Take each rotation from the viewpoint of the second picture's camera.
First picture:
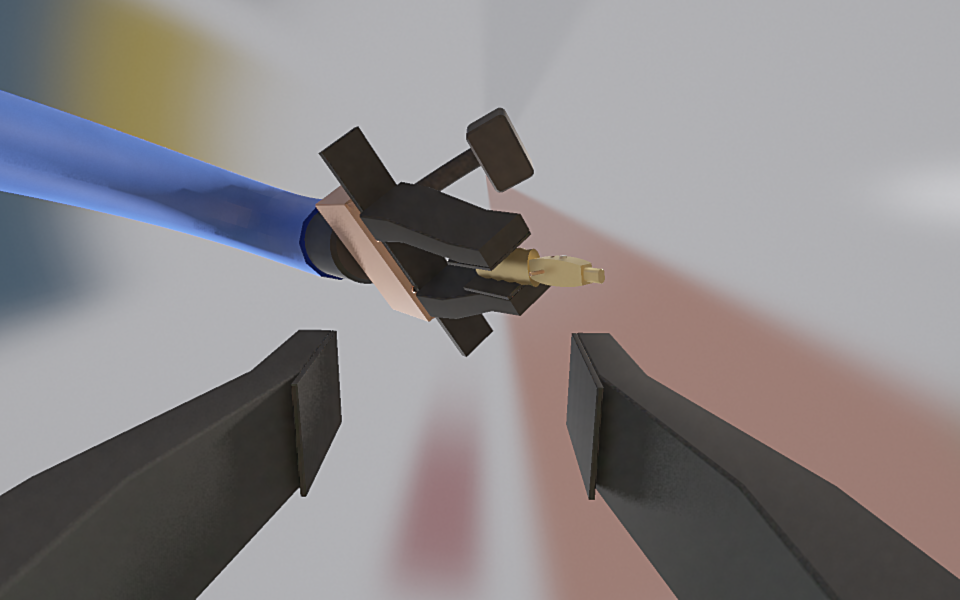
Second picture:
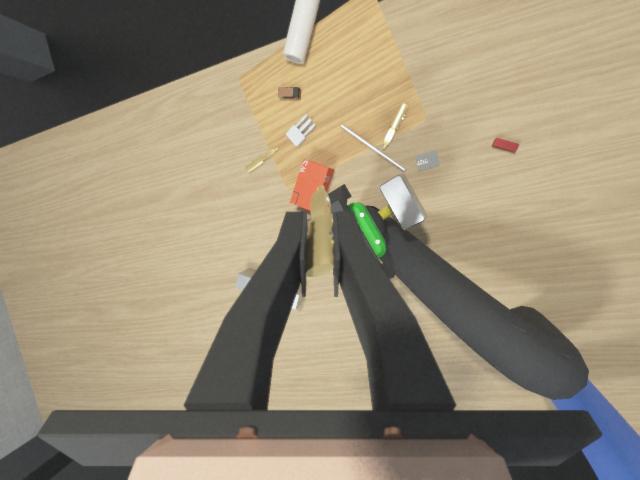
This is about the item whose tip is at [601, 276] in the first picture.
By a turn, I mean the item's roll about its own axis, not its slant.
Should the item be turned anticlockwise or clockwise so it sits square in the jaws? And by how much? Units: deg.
clockwise, 29°

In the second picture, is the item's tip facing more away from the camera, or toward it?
away

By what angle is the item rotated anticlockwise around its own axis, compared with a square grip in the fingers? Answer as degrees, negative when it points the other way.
29
